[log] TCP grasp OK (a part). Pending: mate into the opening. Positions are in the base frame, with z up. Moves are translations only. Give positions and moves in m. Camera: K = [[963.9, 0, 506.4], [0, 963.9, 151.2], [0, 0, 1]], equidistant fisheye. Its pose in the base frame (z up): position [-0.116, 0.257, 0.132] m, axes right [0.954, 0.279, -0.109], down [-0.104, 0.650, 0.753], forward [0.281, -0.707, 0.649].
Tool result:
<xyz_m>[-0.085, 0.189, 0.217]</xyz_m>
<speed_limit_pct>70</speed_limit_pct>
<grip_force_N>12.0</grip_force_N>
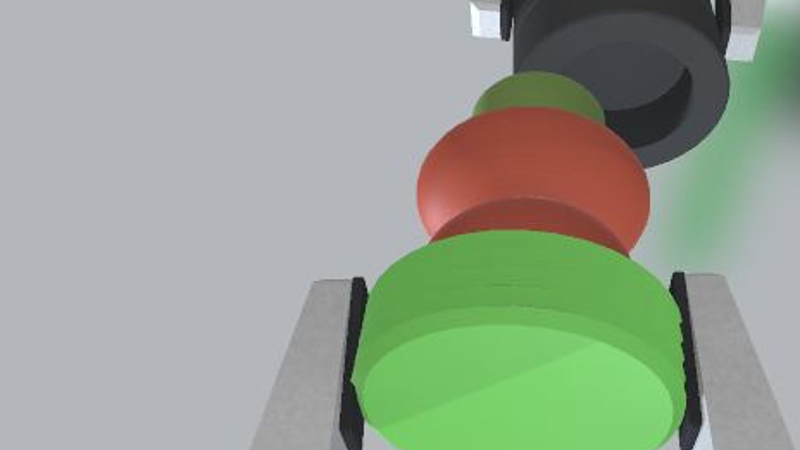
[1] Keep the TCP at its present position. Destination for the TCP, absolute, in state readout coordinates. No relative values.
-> [-0.085, 0.189, 0.217]

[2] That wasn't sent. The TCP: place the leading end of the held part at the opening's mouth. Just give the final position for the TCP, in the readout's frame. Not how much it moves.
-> [-0.072, 0.187, 0.216]

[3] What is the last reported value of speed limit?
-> 70%
